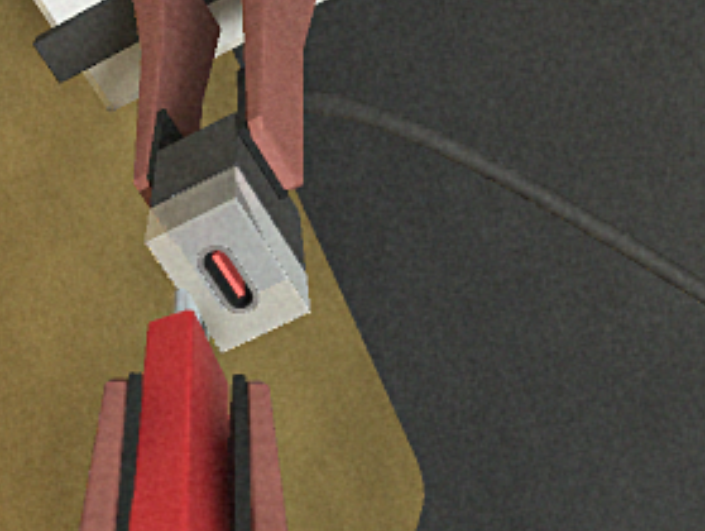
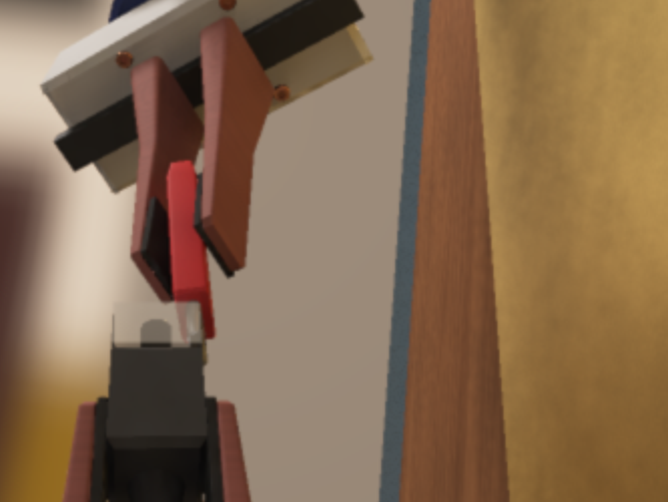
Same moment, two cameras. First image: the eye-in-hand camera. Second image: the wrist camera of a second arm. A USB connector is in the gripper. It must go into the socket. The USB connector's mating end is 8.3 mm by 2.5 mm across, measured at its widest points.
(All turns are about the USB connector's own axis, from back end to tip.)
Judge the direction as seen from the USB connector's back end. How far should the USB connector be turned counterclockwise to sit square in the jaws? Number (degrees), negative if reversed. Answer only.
-23
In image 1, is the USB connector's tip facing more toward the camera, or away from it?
Away
